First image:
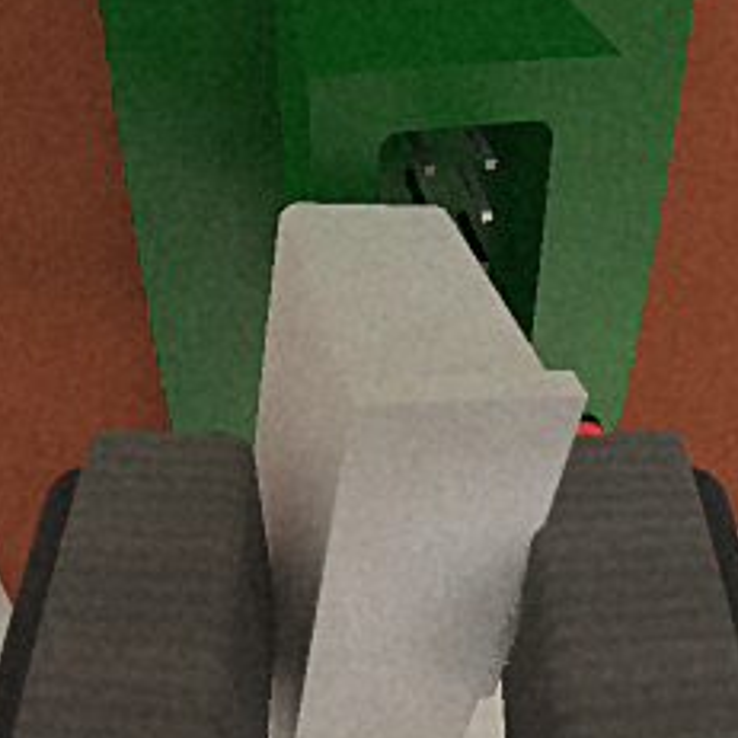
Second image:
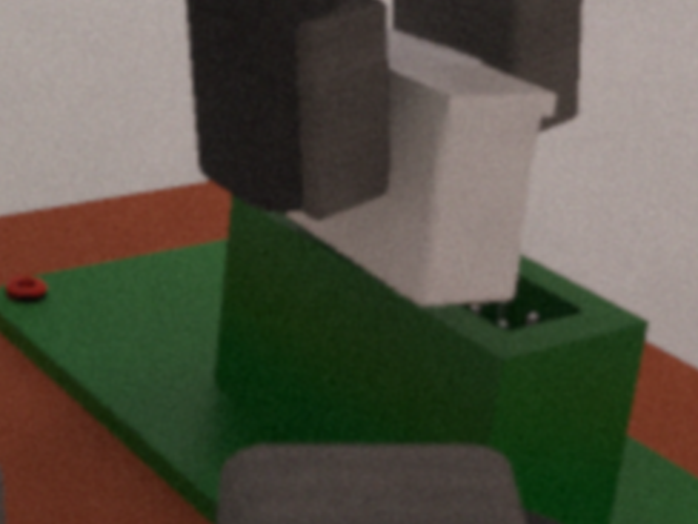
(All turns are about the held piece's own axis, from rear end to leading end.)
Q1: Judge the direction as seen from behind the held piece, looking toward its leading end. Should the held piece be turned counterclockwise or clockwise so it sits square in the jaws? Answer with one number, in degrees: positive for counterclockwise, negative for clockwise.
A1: +9
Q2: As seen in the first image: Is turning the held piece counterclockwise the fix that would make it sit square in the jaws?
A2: Yes
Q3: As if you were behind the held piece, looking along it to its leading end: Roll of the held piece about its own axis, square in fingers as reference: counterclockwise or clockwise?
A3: Clockwise
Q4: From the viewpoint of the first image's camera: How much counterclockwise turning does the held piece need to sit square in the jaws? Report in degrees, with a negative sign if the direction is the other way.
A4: +9
